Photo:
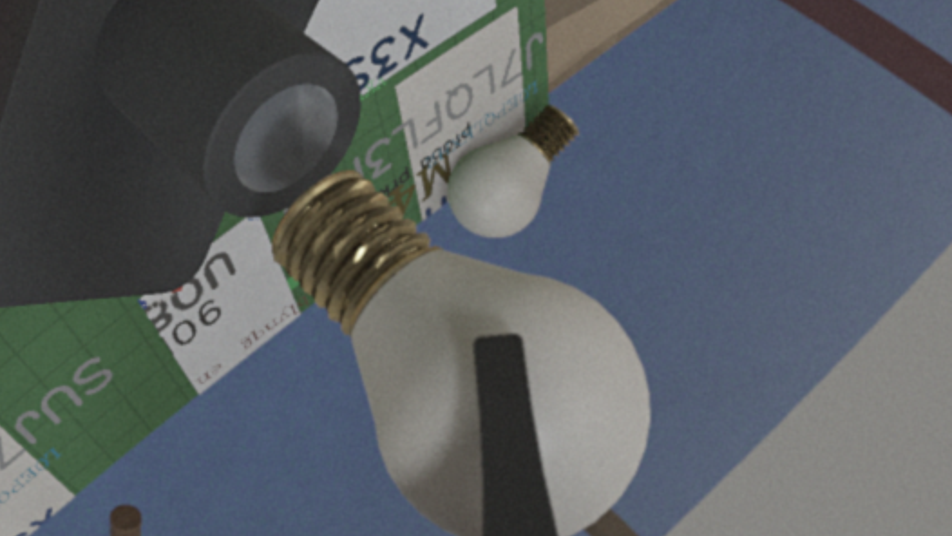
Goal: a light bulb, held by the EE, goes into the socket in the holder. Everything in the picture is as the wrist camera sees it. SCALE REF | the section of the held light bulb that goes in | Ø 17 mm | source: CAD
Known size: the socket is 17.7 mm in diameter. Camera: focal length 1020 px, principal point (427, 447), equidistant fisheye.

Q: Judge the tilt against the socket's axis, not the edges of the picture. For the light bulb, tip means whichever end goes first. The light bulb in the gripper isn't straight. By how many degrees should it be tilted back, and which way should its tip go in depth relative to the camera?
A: 11°, tip away from the camera

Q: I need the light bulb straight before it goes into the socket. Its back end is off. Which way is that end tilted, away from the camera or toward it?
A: Away from the camera.

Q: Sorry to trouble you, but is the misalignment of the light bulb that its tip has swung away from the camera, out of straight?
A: No

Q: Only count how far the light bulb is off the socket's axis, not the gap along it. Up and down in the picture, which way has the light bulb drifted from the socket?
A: Down

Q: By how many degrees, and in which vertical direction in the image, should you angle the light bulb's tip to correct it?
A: 2° down
